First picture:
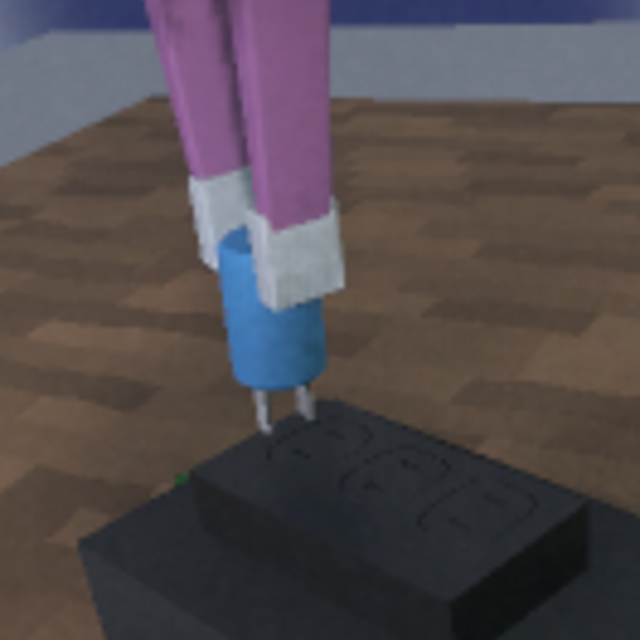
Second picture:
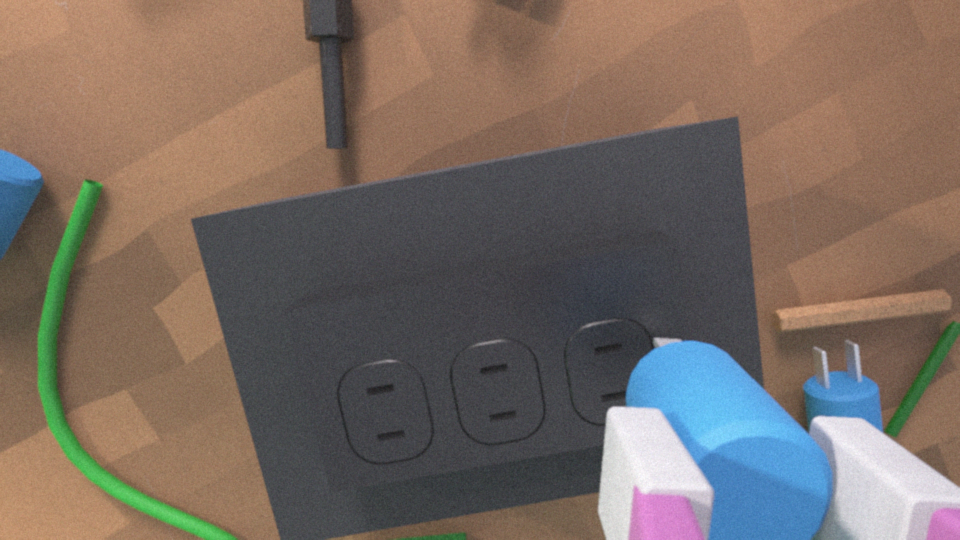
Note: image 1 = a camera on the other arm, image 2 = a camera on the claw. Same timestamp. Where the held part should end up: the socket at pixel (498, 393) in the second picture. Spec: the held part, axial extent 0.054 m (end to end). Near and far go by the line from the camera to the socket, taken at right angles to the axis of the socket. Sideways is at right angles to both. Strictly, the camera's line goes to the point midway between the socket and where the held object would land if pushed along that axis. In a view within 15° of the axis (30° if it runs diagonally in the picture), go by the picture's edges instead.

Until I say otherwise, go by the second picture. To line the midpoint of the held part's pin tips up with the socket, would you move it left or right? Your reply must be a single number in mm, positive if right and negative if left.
-40
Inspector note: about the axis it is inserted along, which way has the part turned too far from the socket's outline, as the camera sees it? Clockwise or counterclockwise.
clockwise
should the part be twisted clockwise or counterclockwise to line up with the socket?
counterclockwise
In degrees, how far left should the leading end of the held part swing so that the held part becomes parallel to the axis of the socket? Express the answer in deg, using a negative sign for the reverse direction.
4
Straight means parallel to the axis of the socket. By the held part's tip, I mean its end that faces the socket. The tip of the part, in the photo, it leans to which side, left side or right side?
right
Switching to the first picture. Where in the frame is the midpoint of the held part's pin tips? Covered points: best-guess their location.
(286, 422)
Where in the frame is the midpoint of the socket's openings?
(393, 476)
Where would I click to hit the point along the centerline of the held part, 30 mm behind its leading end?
(275, 324)
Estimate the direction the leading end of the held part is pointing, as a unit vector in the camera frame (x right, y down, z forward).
[0.07, 0.83, 0.56]
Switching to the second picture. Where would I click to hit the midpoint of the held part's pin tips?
(663, 365)
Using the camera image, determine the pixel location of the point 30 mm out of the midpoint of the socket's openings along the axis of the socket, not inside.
(504, 452)
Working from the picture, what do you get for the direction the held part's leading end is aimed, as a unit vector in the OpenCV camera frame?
[0.05, -0.22, 0.97]
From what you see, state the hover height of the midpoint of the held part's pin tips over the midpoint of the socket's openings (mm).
3 mm
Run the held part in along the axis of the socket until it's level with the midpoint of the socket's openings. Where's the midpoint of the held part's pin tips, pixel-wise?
(659, 360)
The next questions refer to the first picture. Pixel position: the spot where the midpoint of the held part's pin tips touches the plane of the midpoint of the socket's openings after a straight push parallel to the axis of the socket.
(288, 433)
